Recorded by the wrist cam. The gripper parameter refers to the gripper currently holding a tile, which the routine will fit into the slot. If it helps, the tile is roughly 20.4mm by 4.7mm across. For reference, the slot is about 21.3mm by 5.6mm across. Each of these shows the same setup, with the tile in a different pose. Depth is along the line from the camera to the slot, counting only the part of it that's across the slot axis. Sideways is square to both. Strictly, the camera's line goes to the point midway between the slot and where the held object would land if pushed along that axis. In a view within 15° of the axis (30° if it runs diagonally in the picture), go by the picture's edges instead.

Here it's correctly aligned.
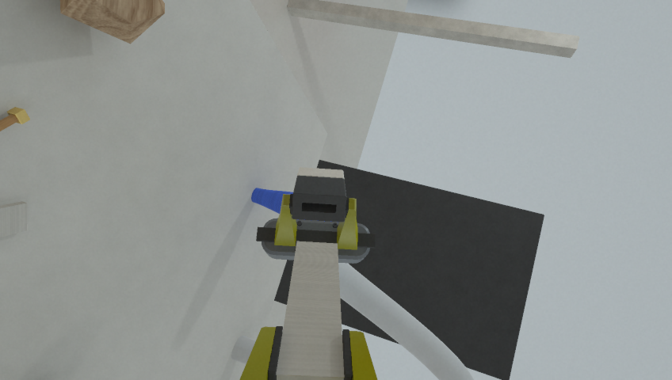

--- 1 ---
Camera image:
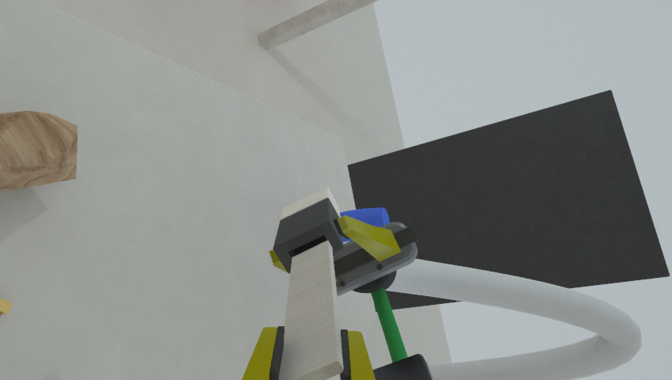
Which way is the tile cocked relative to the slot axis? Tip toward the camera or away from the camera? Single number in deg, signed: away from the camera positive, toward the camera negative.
2
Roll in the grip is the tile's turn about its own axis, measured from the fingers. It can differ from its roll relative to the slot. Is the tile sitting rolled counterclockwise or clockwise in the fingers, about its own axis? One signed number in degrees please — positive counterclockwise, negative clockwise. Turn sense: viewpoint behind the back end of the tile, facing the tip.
31
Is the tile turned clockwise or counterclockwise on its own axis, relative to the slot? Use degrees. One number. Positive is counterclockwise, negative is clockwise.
0
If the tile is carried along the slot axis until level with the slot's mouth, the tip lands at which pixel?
(312, 246)
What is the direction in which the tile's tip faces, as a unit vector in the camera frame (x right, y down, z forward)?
[-0.05, -0.29, 0.96]

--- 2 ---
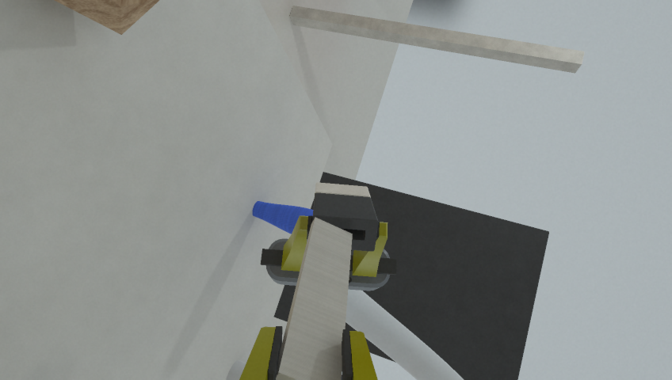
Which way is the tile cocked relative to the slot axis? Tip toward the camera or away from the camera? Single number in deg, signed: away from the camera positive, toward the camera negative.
-10
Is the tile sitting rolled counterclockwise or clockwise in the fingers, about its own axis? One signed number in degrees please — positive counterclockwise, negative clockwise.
-22
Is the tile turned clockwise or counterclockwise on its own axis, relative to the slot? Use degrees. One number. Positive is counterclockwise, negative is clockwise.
-21
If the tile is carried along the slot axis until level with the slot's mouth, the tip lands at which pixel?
(331, 225)
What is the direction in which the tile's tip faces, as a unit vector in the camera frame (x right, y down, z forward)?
[0.08, -0.47, 0.88]

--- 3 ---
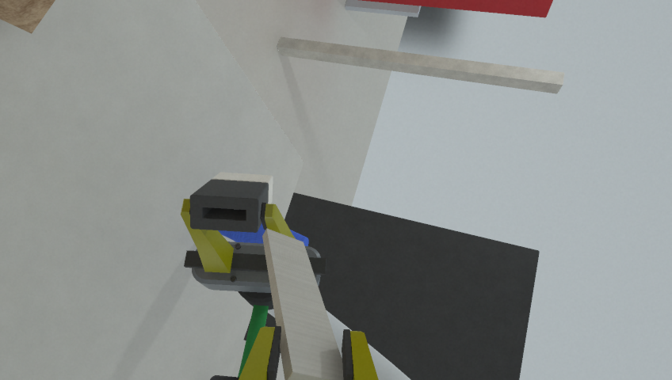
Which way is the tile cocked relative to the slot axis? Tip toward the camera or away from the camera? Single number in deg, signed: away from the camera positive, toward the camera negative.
-3
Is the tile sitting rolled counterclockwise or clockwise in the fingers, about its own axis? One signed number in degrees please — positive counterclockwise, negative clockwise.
-26
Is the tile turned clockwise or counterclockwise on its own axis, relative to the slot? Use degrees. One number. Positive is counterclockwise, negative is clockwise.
-25
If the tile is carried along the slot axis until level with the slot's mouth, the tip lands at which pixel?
(283, 236)
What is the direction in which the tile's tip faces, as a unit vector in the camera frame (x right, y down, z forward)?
[-0.24, -0.40, 0.89]

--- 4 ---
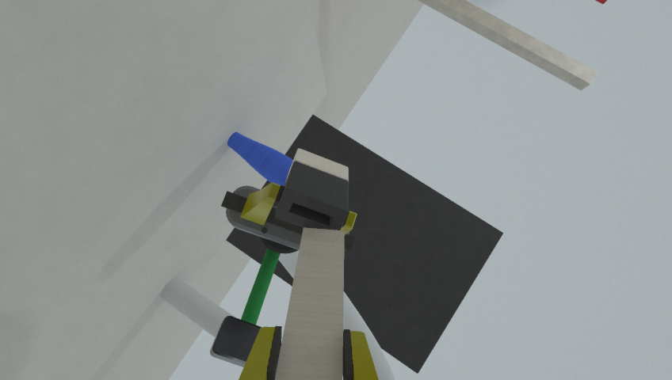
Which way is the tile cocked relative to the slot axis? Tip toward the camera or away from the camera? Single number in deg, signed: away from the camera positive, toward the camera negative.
0
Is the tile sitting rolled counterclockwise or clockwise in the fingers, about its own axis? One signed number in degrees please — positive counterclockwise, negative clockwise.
0
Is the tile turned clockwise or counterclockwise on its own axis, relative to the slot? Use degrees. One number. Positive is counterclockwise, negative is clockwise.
18
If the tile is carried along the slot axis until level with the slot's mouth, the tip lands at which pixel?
(324, 229)
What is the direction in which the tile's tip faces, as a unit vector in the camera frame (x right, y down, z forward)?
[0.03, -0.44, 0.90]

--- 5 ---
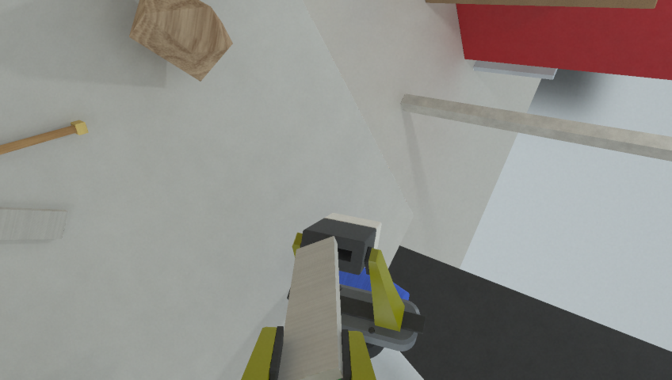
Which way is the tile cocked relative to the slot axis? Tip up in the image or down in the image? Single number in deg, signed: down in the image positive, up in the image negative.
-14
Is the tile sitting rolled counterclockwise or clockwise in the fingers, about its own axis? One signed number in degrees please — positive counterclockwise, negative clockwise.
26
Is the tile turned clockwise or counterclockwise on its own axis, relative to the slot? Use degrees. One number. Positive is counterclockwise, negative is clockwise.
28
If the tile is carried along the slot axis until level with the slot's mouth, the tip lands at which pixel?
(319, 243)
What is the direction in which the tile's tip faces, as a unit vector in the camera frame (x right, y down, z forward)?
[-0.02, -0.34, 0.94]

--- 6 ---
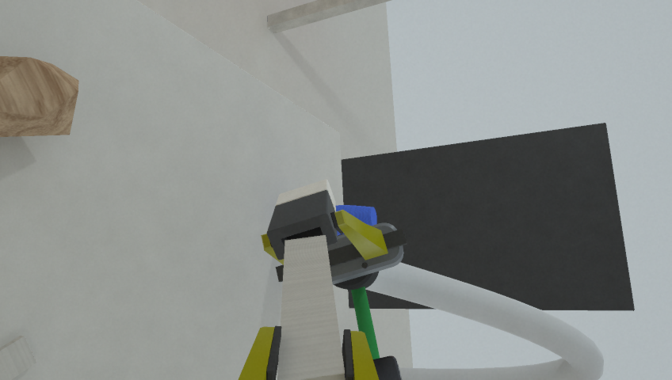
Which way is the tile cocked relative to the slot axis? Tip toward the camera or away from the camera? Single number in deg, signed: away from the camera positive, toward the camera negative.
-2
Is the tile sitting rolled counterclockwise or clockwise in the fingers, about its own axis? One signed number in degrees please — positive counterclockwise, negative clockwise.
10
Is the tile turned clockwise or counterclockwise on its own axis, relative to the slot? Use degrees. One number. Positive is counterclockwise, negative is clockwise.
-12
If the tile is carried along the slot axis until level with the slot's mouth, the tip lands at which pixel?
(306, 235)
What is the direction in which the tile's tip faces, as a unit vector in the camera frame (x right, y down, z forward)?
[-0.09, -0.37, 0.92]

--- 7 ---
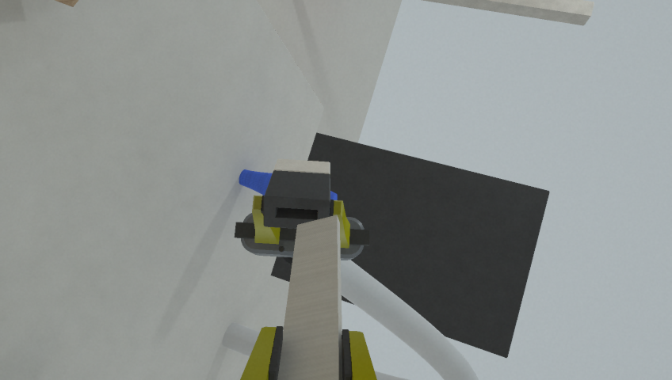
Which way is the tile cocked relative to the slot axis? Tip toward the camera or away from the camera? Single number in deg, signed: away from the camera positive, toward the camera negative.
-7
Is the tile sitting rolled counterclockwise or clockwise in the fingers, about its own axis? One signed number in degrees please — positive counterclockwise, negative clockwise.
21
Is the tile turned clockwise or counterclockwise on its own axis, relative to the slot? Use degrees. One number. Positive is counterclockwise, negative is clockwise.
21
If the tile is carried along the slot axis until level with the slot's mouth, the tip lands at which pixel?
(318, 215)
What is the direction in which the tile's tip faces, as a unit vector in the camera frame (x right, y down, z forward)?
[0.00, -0.51, 0.86]
